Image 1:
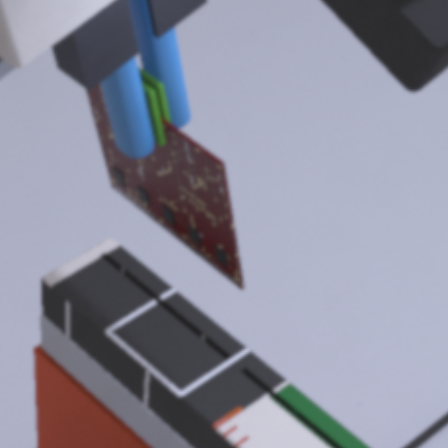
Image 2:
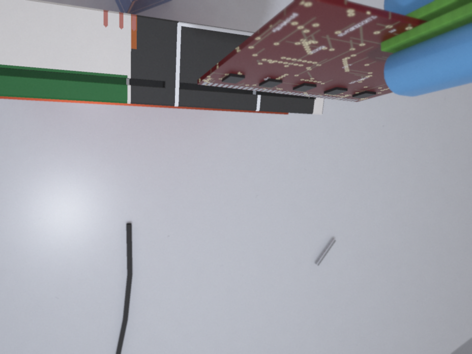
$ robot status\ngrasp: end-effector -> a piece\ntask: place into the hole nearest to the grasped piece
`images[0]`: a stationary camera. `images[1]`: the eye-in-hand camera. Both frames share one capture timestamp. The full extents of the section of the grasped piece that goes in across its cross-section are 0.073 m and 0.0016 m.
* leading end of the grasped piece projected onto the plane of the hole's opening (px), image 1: [170, 309]
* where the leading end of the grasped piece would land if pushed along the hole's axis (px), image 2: [246, 90]
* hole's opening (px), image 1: [164, 304]

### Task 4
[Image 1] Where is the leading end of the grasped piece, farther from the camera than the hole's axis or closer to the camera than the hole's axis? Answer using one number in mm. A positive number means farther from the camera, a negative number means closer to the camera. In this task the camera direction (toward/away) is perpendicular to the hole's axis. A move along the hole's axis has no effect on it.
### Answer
-2.5

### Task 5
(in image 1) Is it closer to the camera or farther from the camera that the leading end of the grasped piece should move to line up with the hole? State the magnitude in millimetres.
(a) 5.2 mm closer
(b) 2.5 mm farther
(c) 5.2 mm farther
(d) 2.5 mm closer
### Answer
b
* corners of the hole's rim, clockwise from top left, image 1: [101, 256], [106, 253], [231, 356], [226, 359]
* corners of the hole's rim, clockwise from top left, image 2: [180, 82], [315, 93], [314, 99], [180, 88]
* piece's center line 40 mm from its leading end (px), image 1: [159, 163]
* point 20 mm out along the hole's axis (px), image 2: [271, 92]
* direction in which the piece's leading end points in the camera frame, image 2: [-0.40, 0.00, 0.91]
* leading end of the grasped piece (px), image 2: [285, 92]
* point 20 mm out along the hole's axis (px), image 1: [167, 267]
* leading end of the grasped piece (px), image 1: [176, 236]

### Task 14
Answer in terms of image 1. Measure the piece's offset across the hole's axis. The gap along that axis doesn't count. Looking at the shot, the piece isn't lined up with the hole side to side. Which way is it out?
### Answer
Right
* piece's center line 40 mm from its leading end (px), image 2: [357, 62]
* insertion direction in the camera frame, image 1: [-0.01, 0.63, 0.78]

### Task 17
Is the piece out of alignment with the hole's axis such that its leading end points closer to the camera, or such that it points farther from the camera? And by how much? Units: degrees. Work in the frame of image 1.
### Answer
farther, 8 deg

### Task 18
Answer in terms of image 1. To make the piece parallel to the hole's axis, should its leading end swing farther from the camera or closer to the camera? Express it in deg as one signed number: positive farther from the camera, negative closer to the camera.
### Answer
-8
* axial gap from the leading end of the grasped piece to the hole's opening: 38.7 mm

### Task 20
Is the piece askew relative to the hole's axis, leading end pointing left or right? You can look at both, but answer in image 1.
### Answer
right

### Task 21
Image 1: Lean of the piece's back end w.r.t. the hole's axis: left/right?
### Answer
left
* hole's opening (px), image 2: [253, 91]
